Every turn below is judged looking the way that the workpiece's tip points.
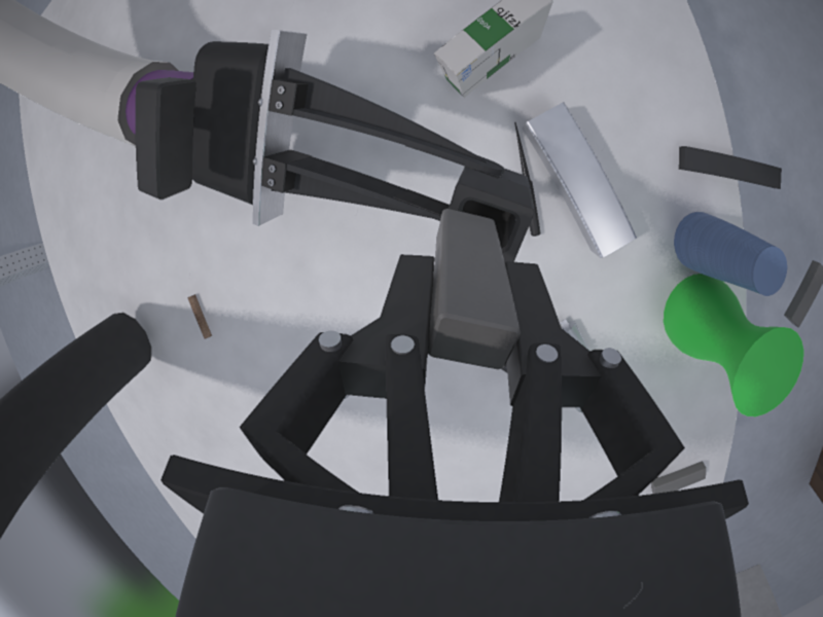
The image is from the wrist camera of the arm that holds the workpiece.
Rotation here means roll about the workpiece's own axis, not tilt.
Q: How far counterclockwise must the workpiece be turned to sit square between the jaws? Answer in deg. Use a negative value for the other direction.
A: +10
